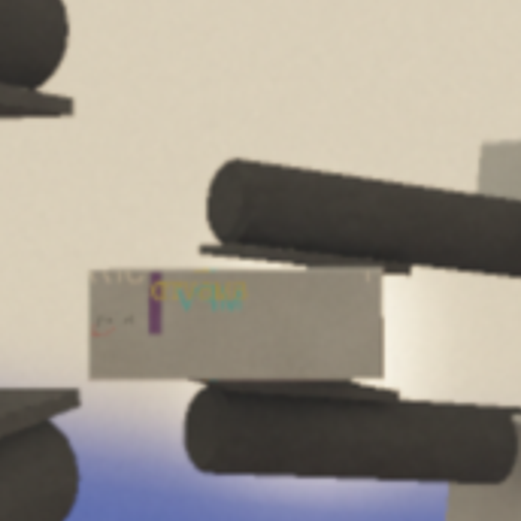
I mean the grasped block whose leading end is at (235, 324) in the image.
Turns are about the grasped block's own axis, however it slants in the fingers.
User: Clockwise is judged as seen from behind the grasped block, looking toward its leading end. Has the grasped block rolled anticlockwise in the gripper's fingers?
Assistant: no

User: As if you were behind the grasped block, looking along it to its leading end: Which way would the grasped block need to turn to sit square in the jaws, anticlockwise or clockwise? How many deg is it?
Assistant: anticlockwise, 6 degrees

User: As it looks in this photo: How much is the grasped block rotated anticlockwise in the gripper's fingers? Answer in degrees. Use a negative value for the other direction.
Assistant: 6
